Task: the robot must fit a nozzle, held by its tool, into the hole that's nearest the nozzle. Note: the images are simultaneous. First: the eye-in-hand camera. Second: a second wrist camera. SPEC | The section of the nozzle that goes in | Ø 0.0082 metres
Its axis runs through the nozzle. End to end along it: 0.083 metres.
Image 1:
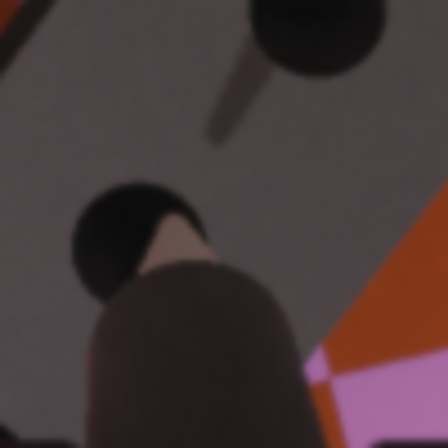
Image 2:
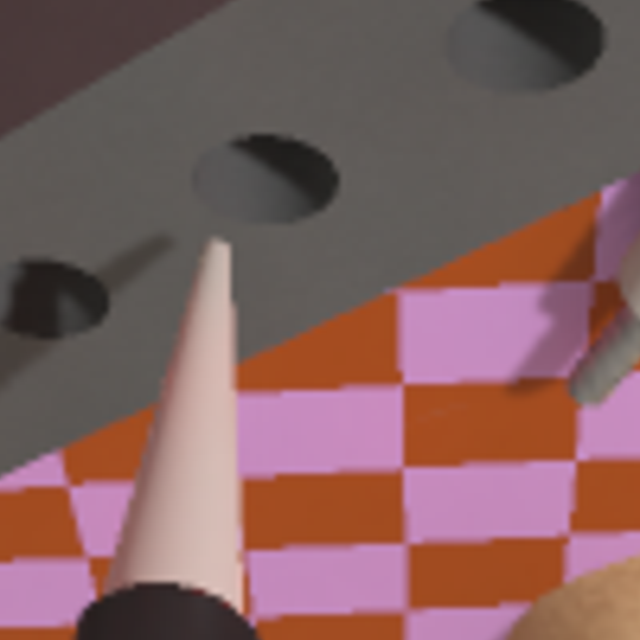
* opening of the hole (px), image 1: (139, 248)
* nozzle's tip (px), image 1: (174, 227)
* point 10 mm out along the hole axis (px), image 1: (132, 290)
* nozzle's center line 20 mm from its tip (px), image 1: (186, 319)
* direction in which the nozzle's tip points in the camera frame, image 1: [-0.06, -0.17, 0.98]
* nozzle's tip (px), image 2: (216, 248)
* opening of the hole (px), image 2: (264, 181)
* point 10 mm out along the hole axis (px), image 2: (259, 315)
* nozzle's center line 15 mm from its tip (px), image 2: (190, 454)
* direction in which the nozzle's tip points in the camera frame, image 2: [0.14, -0.84, 0.53]
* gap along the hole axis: 3.8 mm
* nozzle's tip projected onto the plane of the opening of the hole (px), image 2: (219, 198)
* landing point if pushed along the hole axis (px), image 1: (175, 213)

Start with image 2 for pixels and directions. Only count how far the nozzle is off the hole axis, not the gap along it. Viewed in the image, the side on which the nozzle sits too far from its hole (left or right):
Left

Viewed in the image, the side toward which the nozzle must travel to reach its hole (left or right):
Right

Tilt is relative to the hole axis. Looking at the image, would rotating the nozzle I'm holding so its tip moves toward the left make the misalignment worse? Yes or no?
No

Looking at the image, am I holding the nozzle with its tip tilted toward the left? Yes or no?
No

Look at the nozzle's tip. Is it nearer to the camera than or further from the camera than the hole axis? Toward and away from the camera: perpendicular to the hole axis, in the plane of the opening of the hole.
further

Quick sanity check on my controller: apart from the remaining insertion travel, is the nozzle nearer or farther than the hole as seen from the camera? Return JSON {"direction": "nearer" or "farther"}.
{"direction": "farther"}

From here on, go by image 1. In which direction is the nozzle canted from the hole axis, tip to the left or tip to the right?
left

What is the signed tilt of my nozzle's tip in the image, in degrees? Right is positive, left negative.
-3°
